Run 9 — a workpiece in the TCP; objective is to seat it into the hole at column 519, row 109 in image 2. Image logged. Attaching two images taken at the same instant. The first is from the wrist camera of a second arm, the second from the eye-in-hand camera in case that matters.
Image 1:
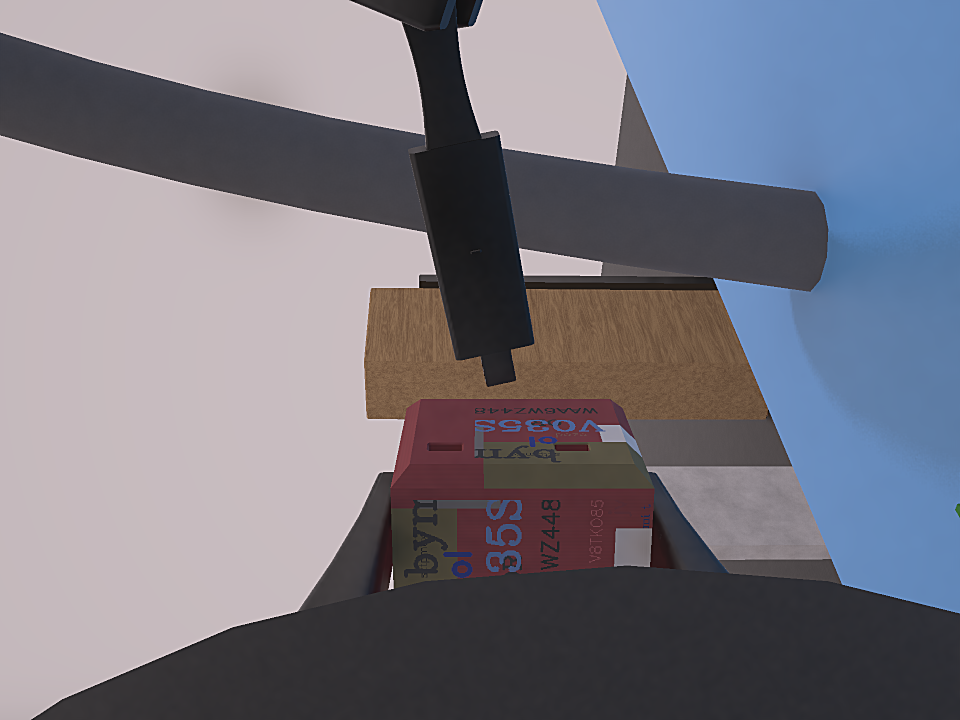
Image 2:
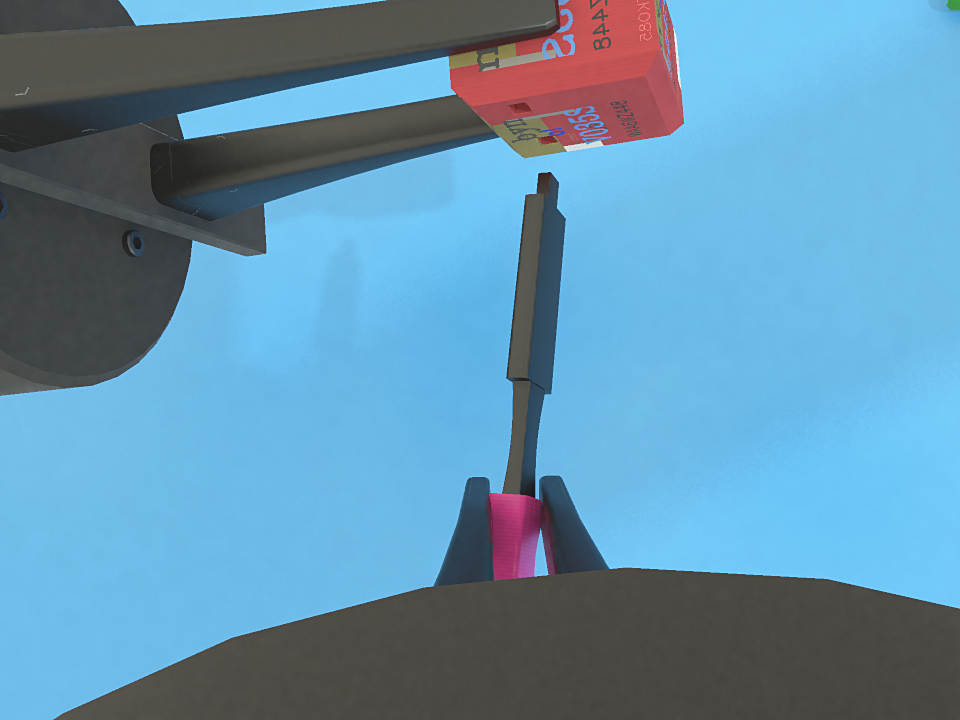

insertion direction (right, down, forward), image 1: [0.00, 0.95, 0.30]
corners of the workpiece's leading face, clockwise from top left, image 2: [537, 172], [551, 171], [559, 182], [546, 183]
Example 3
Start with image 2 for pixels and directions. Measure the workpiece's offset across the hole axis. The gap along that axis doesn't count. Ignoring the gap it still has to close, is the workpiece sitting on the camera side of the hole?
No
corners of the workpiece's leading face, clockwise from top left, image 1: [485, 380], [514, 374], [516, 380], [486, 387]
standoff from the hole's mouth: 8.2 mm
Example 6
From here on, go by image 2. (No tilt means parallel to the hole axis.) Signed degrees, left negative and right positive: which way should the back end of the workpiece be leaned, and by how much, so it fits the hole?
+9°
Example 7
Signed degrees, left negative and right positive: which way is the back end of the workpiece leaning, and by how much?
-9°
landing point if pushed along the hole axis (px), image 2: [544, 121]
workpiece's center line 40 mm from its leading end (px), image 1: [436, 55]
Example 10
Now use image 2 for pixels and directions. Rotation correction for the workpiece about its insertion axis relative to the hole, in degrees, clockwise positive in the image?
+6
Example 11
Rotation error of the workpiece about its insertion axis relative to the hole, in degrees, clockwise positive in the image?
-6
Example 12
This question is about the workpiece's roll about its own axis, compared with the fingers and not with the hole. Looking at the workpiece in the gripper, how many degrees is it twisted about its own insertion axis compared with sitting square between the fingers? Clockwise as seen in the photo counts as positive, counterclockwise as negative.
-23°
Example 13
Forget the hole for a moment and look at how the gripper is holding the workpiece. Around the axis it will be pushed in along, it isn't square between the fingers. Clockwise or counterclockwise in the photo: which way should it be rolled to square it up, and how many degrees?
clockwise, 23 degrees
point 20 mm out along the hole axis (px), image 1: [443, 292]
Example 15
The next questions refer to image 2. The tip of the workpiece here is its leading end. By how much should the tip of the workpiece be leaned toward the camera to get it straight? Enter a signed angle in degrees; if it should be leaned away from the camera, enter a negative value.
9°
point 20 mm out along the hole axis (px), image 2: [530, 253]
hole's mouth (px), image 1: [445, 446]
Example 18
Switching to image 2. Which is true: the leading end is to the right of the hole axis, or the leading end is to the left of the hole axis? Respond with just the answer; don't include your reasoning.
right
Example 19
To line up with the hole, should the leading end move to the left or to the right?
left
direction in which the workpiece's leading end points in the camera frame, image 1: [0.18, 0.89, 0.41]
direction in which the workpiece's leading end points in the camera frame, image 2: [0.10, -0.97, 0.22]
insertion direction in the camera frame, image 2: [-0.07, -0.99, 0.08]
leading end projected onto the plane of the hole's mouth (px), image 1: [500, 441]
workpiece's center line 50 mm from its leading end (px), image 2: [515, 532]
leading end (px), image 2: [548, 177]
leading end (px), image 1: [500, 380]
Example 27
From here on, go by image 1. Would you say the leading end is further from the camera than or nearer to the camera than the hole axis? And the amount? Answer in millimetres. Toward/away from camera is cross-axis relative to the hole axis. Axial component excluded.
further, 1.7 mm
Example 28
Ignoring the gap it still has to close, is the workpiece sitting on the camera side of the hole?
No
